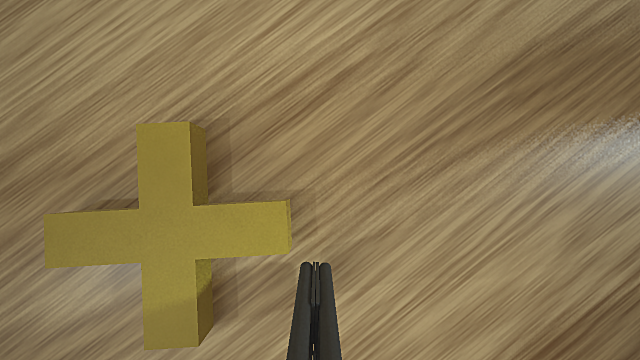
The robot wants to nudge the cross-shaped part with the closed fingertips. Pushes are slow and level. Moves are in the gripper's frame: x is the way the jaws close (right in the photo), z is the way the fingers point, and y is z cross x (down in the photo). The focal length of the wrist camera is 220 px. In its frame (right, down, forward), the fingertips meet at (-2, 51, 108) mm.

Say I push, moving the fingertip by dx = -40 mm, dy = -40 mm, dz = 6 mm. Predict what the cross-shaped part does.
It slides, and turns counterclockwise by about 30° (seen from above).

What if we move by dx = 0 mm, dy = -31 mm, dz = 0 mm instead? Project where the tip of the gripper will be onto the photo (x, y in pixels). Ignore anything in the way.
(317, 223)

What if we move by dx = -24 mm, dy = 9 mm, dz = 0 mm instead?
(266, 300)
